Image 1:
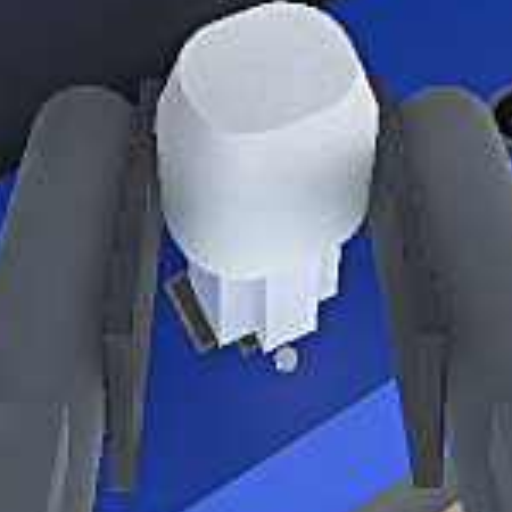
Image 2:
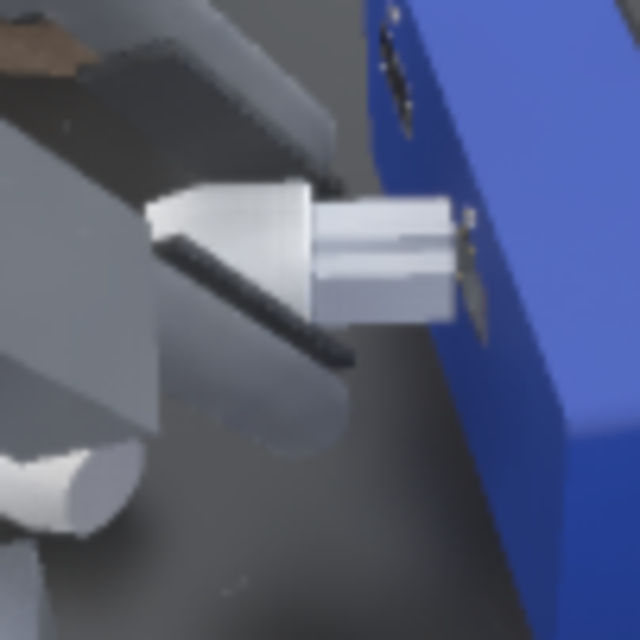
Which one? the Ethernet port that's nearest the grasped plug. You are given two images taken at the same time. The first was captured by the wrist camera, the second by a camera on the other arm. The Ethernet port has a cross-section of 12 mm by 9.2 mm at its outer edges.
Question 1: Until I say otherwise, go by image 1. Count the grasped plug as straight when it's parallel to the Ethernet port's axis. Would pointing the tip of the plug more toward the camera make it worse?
Yes
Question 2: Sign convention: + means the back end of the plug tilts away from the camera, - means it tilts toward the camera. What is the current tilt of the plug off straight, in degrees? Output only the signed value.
+2
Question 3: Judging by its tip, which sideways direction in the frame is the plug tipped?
Left
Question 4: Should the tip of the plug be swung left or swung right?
It should be swung right.
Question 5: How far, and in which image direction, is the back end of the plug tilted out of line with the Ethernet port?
9° to the right
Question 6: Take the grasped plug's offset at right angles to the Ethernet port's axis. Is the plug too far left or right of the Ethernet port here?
right
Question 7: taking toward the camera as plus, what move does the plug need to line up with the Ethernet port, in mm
-2 mm
